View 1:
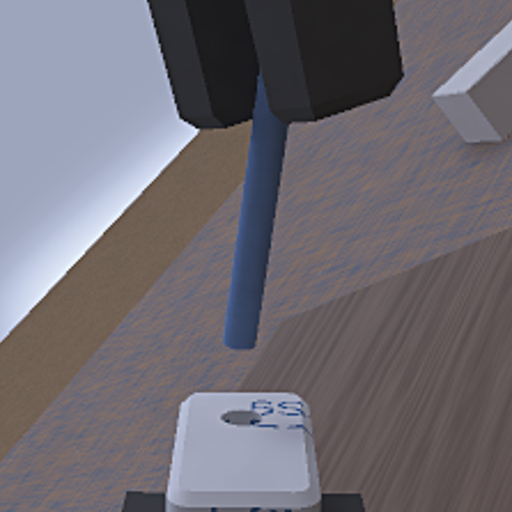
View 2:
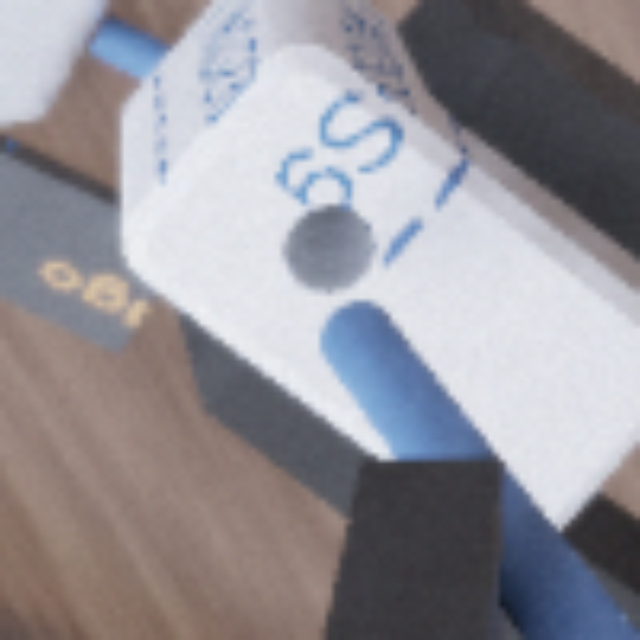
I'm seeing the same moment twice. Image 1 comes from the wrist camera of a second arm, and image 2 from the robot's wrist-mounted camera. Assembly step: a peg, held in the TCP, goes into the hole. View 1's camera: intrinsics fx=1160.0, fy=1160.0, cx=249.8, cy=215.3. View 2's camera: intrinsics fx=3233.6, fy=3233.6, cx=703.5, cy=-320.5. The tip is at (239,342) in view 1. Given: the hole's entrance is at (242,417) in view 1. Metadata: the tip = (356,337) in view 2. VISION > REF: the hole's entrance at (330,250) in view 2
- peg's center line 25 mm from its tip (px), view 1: (267,143)
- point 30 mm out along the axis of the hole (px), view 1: (244,175)
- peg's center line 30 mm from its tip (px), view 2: (540,582)
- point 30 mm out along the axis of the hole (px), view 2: (373,471)
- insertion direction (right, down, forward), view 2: [-0.18, -0.17, 0.97]
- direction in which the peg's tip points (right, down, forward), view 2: [-0.37, -0.18, 0.91]
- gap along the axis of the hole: 10.0 mm
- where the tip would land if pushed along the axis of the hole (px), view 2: (343,270)
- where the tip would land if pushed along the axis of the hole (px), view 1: (238,421)
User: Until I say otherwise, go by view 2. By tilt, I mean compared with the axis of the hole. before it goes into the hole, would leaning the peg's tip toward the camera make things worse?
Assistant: yes
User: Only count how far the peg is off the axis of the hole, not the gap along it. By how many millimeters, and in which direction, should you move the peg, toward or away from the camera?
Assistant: 1.3 mm toward the camera
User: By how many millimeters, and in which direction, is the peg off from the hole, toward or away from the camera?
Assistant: 1.3 mm away from the camera
